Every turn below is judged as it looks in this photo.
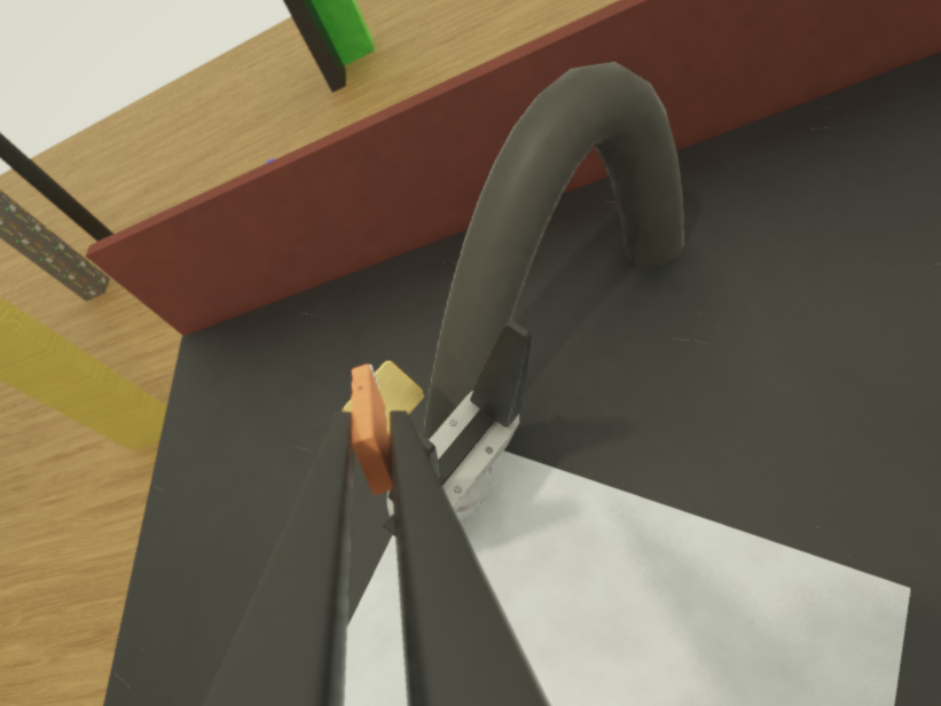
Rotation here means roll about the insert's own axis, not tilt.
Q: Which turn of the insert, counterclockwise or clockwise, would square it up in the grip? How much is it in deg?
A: Clockwise, 18.9 deg
